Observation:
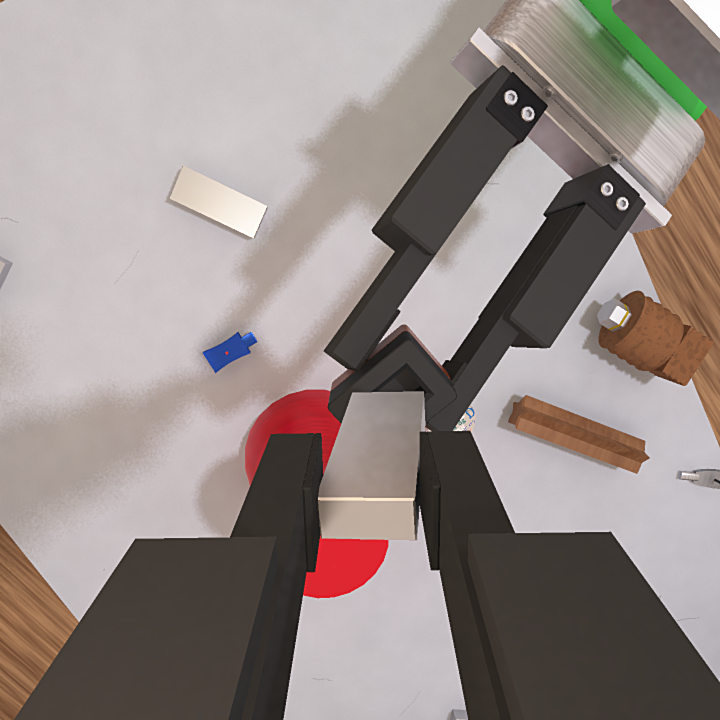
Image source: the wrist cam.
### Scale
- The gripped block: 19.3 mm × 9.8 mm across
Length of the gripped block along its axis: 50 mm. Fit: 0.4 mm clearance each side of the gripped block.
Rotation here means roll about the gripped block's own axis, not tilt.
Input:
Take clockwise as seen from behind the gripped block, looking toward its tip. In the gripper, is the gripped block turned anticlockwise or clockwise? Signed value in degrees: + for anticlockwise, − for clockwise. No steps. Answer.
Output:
3

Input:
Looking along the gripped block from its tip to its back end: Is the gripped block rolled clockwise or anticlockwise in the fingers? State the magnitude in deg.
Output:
clockwise, 3°

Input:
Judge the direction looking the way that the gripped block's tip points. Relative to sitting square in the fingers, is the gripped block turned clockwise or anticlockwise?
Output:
anticlockwise

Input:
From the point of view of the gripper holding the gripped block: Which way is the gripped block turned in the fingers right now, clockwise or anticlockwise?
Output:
anticlockwise
